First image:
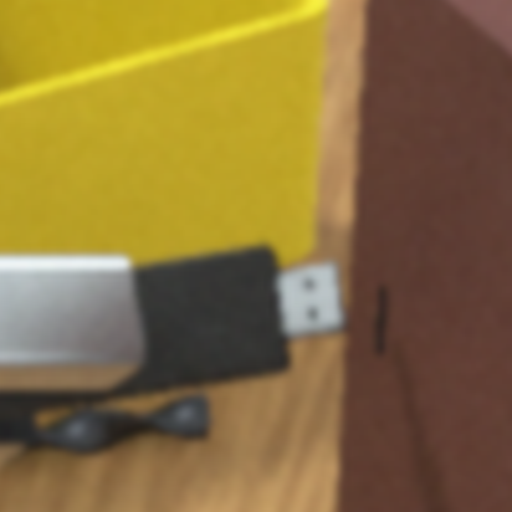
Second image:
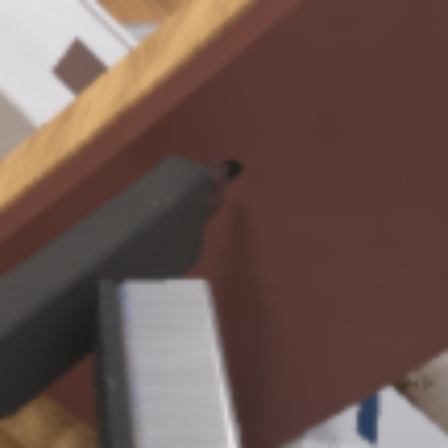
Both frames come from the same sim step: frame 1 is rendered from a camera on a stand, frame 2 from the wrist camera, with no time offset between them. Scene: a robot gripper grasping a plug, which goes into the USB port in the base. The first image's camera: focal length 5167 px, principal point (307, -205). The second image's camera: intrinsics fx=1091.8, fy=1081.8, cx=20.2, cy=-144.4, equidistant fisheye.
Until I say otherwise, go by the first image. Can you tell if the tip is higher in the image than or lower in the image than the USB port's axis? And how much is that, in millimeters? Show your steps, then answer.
Tip at (341, 297), USB port at (381, 320)
Gap along the axis ≈ 4.4 mm
Pushed straight in, it lands at (377, 295)
Its miss has a component of 25.7 px toward the top of the picture
Scale that way ≈ 8.78 px/mm
Offset = 25.7 / 8.78 = 2.9 mm
=> higher, 2.9 mm
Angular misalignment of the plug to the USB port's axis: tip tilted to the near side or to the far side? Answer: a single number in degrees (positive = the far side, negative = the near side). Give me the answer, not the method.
-27
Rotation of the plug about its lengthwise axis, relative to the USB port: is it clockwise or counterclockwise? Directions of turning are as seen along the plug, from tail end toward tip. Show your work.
Across its tip, its midline runs from (337, 263) to (345, 331)
Matched to the USB port, that would run from (334, 264) to (348, 330)
So it's rolled about 40° counterclockwise
=> counterclockwise
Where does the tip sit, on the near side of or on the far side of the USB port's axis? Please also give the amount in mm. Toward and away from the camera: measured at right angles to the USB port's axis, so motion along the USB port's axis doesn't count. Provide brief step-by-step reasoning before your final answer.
The first image: tip at (341, 297), USB port at (381, 320)
The second image: tip at (217, 183), USB port at (215, 180)
Let g be the gap along the axis, d the offset away from the first image's camera, and s the offset downward in the first image
s ≈ -2.9 mm
In the first image it looks 4.4 mm out along the axis: 0.94 g + 0.33 d = 4.4
In the second image it looks 0.3 mm across the axis (right is positive): -0.96 d - 0.29 s = 0.3
Solving: g = 4.5 mm, d = 0.6 mm
=> far side, 0.6 mm
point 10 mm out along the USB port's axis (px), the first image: (298, 326)
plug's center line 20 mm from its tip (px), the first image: (170, 325)
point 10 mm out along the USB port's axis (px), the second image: (207, 229)
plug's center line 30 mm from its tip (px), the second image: (64, 305)
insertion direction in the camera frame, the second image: [0.24, -0.34, 0.91]
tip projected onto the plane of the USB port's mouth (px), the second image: (220, 162)
